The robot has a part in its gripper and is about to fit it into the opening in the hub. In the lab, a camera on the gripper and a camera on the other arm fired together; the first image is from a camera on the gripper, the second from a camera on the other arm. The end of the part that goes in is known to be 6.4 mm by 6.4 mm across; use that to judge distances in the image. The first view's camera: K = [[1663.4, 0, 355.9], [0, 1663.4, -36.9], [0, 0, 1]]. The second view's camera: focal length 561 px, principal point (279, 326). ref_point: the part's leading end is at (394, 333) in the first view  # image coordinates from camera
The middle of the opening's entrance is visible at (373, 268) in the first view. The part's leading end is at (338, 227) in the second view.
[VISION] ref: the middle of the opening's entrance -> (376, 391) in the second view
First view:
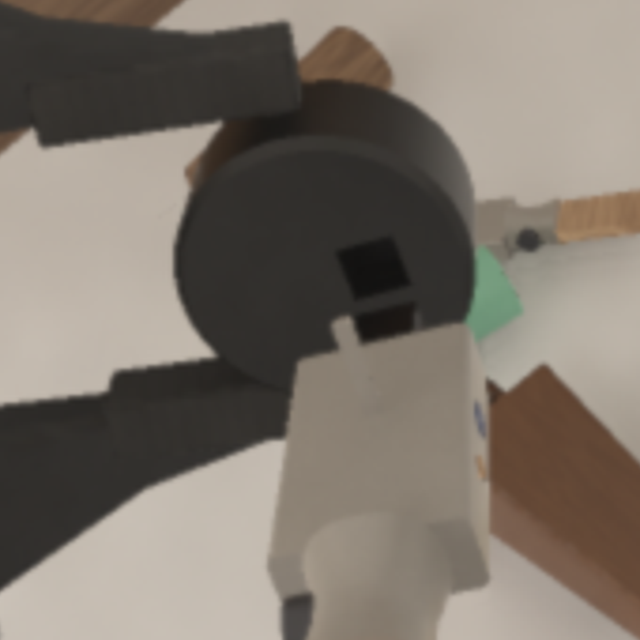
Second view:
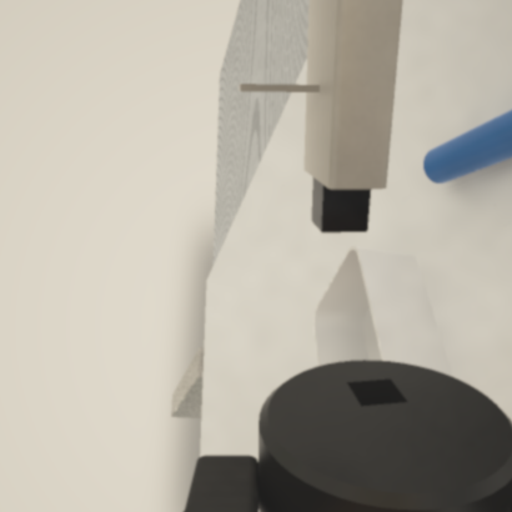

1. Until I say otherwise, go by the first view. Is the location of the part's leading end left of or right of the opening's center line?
Right

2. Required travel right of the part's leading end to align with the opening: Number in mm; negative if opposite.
-3

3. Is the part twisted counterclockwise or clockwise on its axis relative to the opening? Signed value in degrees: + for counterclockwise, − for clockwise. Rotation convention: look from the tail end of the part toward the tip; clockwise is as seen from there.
-2
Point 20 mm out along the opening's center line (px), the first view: (363, 370)

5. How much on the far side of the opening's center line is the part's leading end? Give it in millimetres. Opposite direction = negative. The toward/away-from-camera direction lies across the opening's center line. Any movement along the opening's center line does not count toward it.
-7
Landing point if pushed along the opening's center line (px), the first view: (402, 215)
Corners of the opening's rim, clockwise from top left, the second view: (346, 382), (390, 378), (408, 402), (361, 406)
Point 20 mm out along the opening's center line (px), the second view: (388, 261)
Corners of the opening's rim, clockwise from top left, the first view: (334, 250), (392, 234), (412, 285), (354, 301)
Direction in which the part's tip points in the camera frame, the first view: [0.06, -0.36, 0.93]
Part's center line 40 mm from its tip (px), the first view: (374, 624)

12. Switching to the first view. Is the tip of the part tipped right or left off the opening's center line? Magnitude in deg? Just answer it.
0 degrees
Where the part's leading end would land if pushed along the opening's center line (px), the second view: (330, 377)

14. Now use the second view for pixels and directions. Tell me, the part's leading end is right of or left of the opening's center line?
Left
